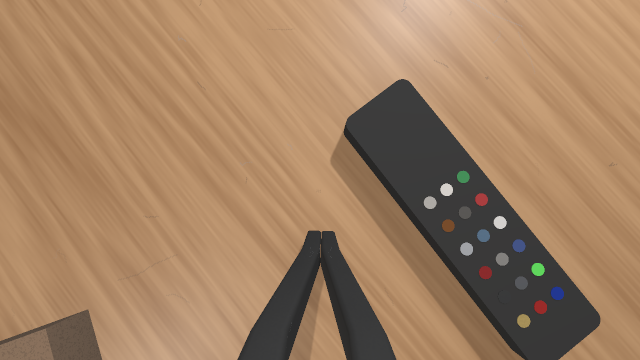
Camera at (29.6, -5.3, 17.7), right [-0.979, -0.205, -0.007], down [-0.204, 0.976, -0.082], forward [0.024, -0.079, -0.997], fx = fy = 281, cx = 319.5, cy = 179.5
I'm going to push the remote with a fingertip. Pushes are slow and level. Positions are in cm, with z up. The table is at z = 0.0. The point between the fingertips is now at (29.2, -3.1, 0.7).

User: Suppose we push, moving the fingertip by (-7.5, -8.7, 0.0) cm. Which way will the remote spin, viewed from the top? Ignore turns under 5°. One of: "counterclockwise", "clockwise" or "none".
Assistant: clockwise
